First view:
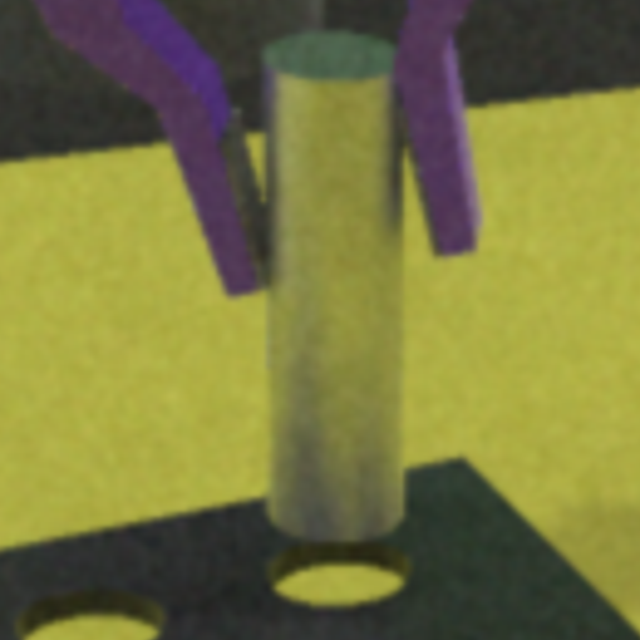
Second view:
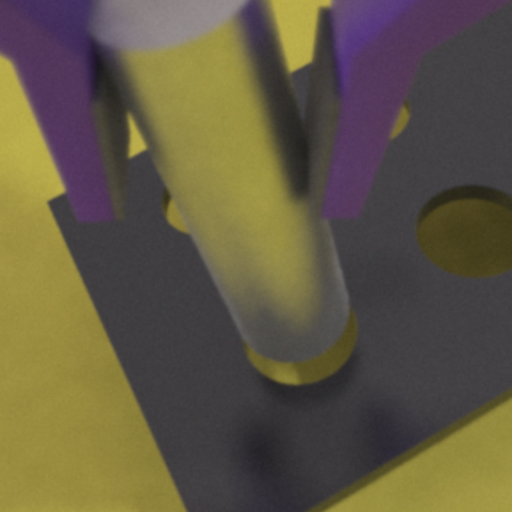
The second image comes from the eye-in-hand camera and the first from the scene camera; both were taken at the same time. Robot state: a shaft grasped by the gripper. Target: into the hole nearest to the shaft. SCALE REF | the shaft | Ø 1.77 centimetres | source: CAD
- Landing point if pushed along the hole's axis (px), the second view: [299, 334]
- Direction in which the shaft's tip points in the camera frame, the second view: [0.27, 0.60, 0.75]
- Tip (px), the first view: [336, 511]
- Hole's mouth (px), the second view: [298, 329]
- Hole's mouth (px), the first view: [339, 570]
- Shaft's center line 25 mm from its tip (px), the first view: [335, 340]
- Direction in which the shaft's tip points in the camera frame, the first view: [-0.08, 0.87, 0.48]
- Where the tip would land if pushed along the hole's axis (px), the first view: [339, 567]
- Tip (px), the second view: [292, 309]
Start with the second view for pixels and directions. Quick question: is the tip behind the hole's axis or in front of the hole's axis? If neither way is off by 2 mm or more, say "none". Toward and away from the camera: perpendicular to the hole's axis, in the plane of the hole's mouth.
none
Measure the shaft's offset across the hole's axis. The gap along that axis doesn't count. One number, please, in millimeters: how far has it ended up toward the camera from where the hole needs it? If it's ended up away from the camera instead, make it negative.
+0.9 mm
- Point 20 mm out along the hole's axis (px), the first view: [332, 435]
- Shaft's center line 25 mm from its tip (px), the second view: [257, 219]
